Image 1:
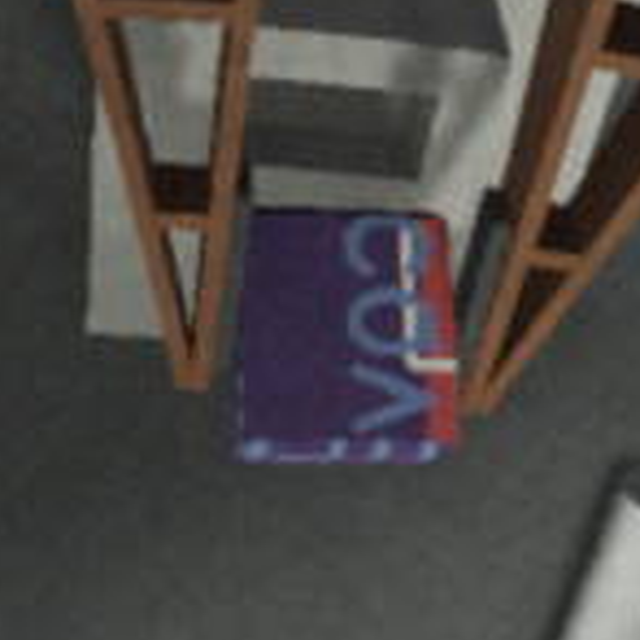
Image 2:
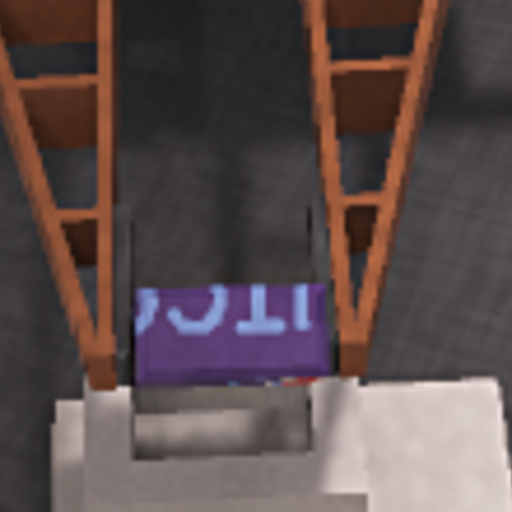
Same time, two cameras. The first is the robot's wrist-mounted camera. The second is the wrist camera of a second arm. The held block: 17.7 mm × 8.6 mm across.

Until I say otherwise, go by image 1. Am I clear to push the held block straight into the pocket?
Not yet. Tilt the held block's back end 2.6° to the right and 32.9° toward the viewer, pivoting on its leading end. Then guide it straight in.
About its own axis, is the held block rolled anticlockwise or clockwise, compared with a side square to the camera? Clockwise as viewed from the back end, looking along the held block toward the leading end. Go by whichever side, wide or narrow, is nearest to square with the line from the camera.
Clockwise
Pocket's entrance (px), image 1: (323, 128)
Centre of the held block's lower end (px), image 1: (333, 217)
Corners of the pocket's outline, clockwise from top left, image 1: (220, 73), (441, 96), (418, 182), (210, 162)
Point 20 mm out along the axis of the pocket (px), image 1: (338, 277)
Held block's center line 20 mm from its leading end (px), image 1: (343, 447)
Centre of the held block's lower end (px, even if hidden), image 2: (218, 345)
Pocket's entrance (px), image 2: (221, 415)
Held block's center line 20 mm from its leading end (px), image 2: (232, 332)
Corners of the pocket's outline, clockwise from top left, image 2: (131, 380), (308, 371), (314, 452), (132, 461)
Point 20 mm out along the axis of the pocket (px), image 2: (215, 305)
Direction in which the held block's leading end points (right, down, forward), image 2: [-0.05, 0.00, 1.00]
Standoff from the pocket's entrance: 12.8 mm
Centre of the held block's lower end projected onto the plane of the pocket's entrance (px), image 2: (221, 414)
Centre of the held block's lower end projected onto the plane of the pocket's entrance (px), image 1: (324, 126)
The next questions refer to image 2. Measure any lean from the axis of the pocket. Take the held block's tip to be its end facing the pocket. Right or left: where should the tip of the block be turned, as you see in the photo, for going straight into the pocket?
right
